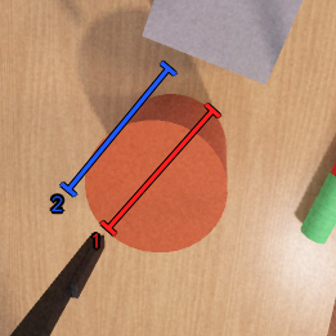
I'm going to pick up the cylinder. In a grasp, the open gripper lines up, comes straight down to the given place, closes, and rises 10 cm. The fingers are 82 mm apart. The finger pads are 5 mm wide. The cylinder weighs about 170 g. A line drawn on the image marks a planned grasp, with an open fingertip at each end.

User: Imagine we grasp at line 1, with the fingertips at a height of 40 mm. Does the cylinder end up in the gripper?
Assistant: Yes.
